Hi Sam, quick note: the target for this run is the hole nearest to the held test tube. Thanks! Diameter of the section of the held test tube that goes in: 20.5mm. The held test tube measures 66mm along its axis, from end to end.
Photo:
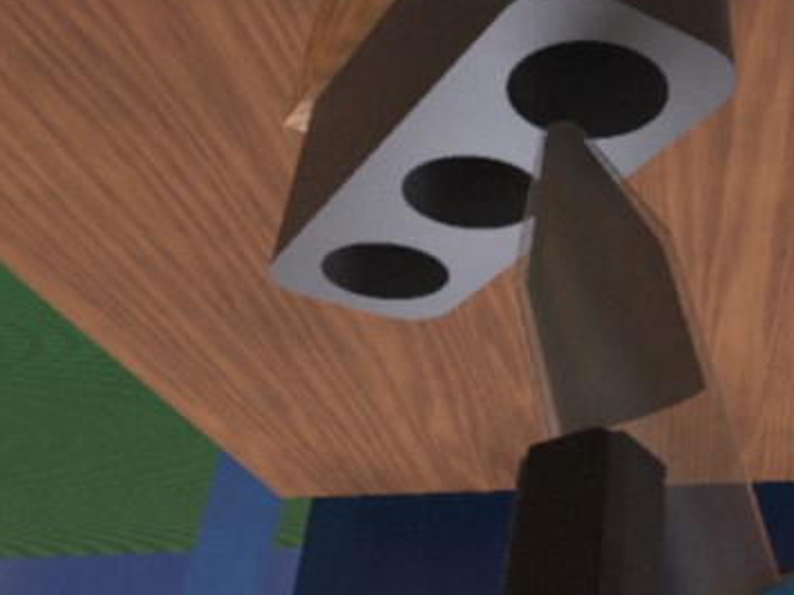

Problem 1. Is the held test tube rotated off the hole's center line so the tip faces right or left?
left

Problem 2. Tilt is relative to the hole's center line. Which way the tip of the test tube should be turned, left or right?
It should be turned to the right.

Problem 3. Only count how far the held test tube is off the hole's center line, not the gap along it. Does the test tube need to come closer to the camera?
Yes.

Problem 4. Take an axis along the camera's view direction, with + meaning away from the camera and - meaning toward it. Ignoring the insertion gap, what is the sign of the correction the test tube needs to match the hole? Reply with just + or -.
-

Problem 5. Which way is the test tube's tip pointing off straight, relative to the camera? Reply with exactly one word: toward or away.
toward

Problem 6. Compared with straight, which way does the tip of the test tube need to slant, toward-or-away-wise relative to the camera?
Away from the camera

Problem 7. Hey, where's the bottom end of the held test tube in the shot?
x=559, y=129

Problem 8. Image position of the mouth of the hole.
x=588, y=93

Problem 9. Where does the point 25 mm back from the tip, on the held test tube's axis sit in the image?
x=608, y=312

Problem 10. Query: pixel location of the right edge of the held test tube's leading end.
x=577, y=125

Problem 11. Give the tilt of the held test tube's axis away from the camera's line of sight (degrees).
66

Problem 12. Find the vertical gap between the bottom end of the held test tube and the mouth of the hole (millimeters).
1.9

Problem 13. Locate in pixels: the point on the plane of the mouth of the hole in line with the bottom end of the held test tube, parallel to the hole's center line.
x=559, y=117

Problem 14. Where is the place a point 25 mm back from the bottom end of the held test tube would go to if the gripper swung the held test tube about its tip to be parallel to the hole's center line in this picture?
x=548, y=306
